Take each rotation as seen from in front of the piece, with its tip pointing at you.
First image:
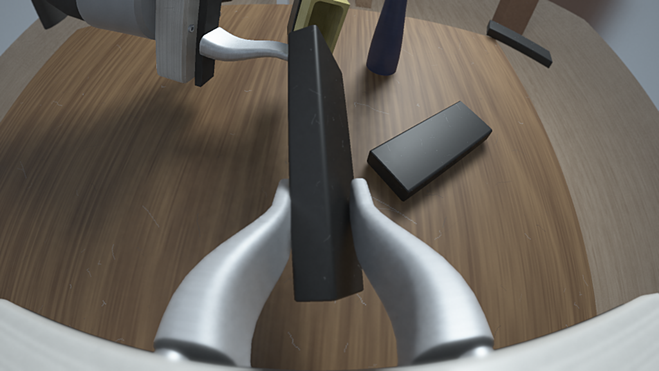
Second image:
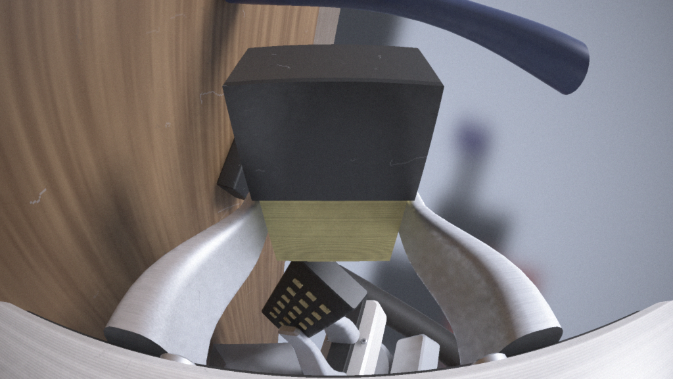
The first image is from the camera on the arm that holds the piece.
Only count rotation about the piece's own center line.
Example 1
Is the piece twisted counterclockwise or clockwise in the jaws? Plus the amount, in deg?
clockwise, 20.3°
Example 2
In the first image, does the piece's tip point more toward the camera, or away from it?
away
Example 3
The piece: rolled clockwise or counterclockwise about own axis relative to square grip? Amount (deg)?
clockwise, 20.3°
